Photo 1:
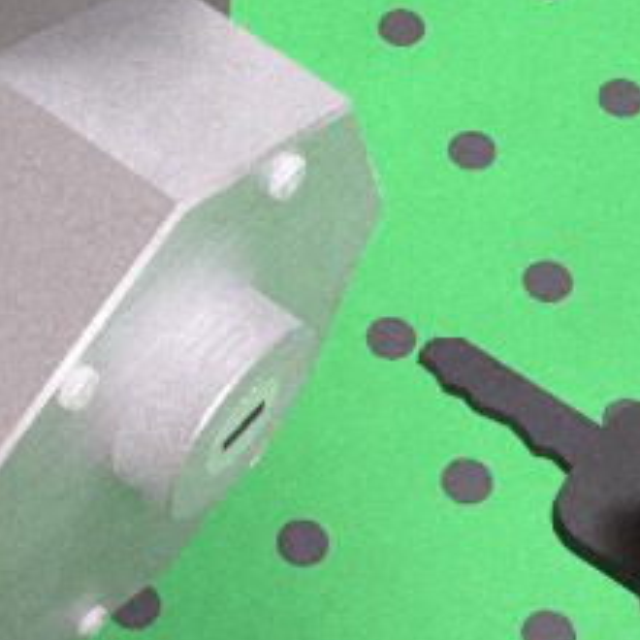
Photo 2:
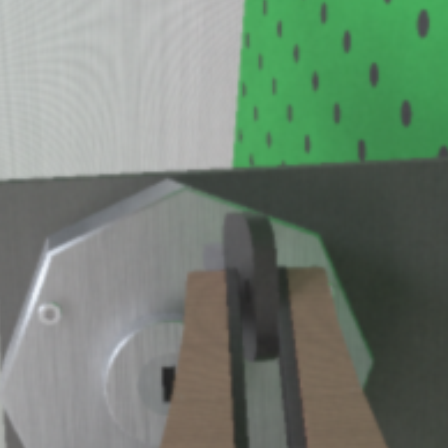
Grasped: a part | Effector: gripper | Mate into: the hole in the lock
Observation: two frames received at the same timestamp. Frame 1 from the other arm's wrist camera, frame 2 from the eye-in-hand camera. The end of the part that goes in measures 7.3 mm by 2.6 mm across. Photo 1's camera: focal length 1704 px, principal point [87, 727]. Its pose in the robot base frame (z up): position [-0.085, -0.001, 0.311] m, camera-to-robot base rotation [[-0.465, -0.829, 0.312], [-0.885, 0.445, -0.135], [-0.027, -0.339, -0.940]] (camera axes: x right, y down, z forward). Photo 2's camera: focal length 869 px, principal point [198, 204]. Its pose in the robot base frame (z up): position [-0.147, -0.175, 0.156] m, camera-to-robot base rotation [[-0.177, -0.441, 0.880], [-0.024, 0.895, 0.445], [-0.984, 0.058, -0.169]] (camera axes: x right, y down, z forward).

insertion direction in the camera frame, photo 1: [-0.75, -0.61, 0.24]
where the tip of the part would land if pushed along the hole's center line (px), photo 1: [374, 316]

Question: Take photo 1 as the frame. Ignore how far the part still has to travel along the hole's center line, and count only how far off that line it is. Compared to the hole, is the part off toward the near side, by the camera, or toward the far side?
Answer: Toward the far side, 20.1 mm.

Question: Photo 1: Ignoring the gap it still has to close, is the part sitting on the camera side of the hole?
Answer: No
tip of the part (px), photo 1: [423, 350]
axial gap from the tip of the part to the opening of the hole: 7.7 mm
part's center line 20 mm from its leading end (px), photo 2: [229, 272]
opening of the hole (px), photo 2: [169, 384]

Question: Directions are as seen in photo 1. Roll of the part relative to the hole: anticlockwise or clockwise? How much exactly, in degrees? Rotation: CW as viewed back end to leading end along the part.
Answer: 0.0 degrees

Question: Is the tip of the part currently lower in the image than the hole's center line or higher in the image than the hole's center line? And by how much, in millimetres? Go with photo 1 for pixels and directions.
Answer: 19.7 mm higher
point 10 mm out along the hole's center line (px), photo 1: [309, 475]
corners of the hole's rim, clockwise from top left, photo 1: [264, 398], [262, 411], [221, 454], [222, 442]
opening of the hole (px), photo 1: [243, 426]
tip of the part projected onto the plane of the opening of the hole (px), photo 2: [202, 254]
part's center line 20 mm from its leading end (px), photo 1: [558, 436]
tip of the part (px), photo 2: [209, 260]
